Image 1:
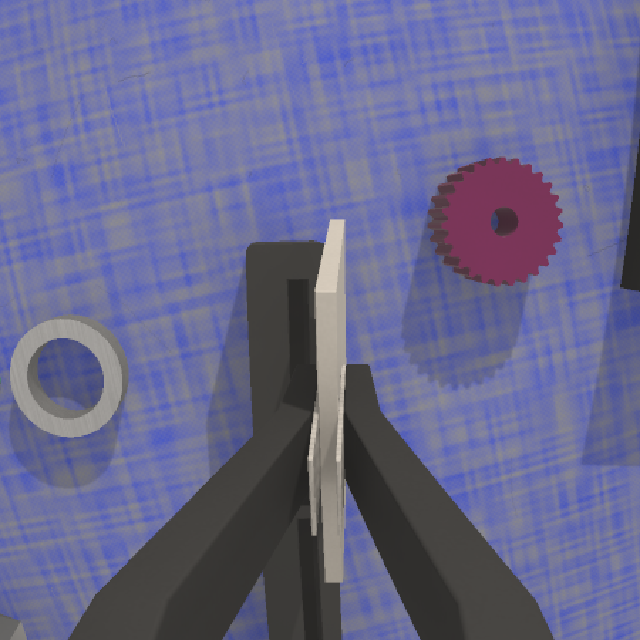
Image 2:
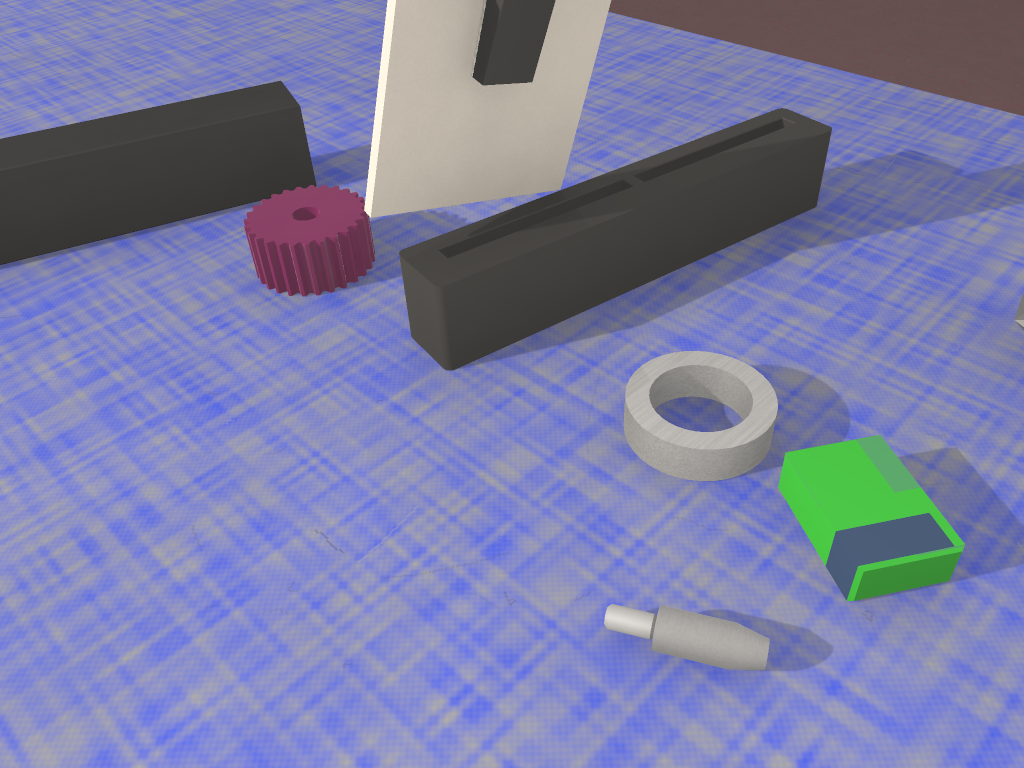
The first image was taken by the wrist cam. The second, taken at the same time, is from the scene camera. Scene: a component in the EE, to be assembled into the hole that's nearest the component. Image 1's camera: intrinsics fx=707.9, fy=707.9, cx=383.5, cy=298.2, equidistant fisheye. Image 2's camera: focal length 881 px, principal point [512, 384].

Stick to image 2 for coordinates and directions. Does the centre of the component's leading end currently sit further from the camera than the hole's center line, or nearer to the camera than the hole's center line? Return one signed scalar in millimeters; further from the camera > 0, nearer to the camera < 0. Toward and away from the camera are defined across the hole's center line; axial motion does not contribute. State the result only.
-0.9
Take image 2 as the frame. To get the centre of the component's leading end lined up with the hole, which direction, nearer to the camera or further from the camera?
Further
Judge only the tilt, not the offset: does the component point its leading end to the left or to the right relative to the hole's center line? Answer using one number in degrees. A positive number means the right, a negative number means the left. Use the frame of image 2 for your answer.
-14
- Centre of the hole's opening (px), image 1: [301, 397]
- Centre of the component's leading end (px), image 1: [338, 337]
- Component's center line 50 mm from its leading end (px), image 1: [332, 417]
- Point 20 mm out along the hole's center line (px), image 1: [305, 414]
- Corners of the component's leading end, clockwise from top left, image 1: [330, 219], [344, 219], [347, 442], [334, 442]
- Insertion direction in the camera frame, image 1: [-0.17, -0.10, 0.98]
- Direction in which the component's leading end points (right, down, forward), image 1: [-0.03, -0.31, 0.95]
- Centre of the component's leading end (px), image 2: [468, 199]
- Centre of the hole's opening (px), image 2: [540, 215]
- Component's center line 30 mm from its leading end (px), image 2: [486, 107]
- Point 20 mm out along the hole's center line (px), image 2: [538, 156]
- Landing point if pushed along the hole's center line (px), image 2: [470, 221]
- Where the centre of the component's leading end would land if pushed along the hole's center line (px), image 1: [336, 333]
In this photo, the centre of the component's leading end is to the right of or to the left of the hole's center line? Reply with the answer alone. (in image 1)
Right
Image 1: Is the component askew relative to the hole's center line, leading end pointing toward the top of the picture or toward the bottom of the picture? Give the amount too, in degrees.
Up, 12°
